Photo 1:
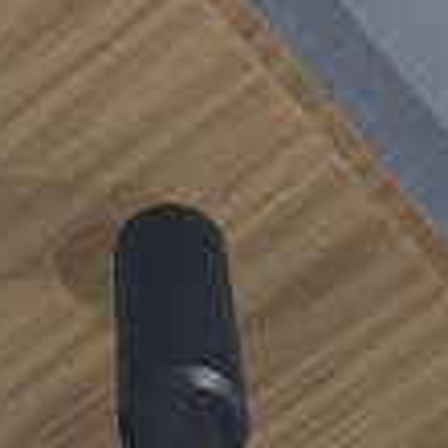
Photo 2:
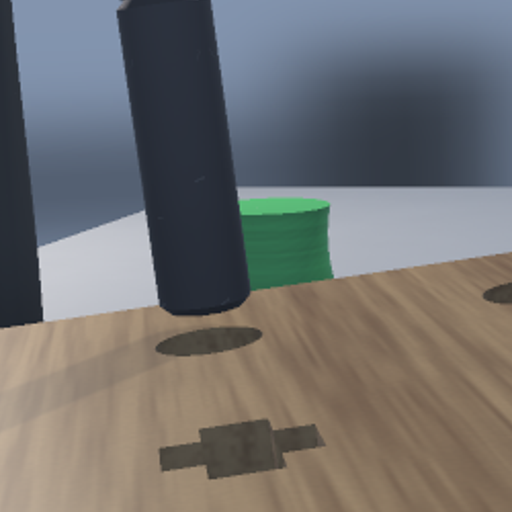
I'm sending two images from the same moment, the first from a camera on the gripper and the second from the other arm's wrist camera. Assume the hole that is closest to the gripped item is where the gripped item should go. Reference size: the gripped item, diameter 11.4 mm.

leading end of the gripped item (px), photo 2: (206, 307)
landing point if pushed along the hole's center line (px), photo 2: (209, 327)
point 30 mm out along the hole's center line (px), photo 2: (173, 88)
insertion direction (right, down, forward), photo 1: [-0.05, -0.45, 0.89]
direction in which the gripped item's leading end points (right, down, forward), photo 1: [-0.05, -0.45, 0.89]
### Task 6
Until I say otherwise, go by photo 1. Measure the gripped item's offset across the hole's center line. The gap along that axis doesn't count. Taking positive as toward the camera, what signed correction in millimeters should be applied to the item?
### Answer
-3.6 mm
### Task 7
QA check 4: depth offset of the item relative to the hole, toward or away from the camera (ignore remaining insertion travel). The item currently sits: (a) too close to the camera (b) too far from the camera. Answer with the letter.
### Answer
a
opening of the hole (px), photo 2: (208, 340)
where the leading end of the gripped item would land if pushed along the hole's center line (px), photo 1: (169, 241)
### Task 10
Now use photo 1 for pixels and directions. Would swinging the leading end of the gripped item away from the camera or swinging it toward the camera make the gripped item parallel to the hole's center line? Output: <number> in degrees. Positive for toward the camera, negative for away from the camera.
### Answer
0
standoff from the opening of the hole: 2.6 mm
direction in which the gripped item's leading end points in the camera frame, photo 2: [0.14, 0.98, 0.12]
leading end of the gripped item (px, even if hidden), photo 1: (169, 251)
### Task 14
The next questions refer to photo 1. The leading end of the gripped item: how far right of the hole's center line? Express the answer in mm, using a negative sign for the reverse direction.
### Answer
5.7
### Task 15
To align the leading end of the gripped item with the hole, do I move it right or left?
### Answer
left
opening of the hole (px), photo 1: (114, 277)
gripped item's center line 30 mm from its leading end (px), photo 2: (172, 64)
